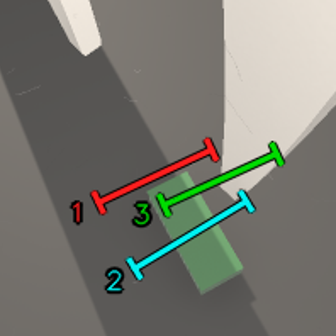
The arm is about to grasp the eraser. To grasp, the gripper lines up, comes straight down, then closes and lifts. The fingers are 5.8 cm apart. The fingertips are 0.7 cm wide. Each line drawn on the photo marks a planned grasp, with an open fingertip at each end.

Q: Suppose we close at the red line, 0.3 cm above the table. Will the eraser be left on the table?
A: Yes
